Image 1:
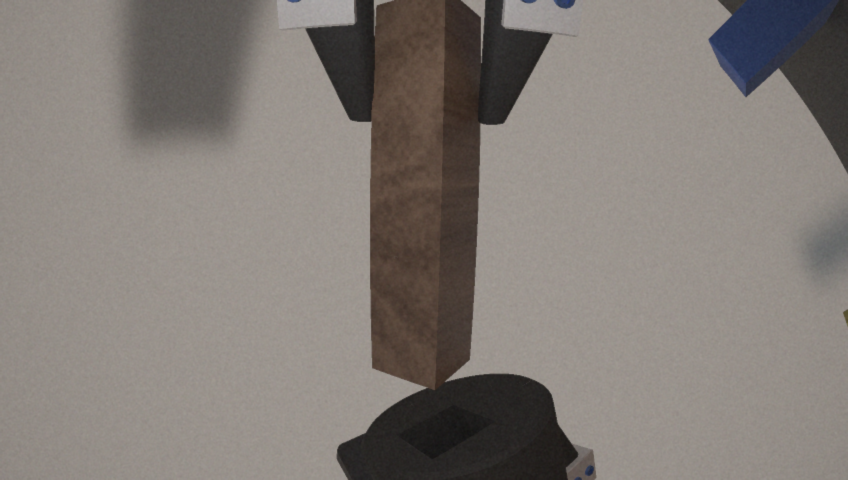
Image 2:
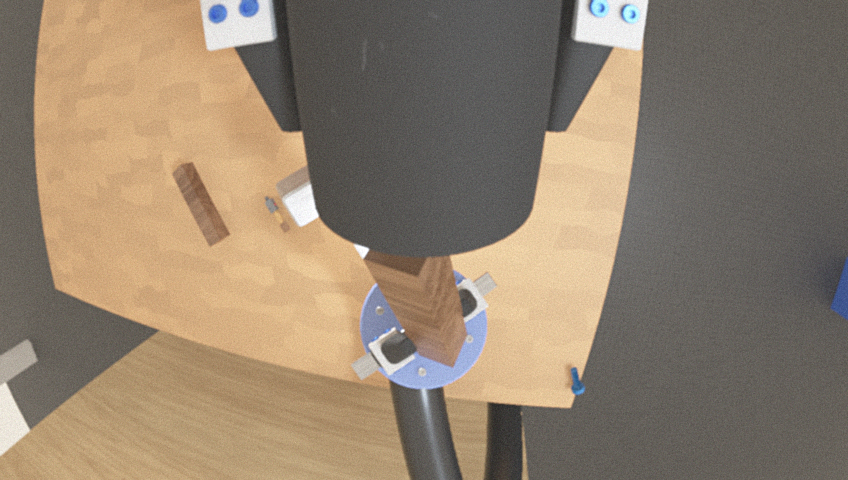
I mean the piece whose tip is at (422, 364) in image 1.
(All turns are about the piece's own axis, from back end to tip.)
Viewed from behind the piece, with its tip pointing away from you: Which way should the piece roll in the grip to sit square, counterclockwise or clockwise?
counterclockwise

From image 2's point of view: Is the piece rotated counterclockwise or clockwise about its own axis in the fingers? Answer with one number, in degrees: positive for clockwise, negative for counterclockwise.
-32
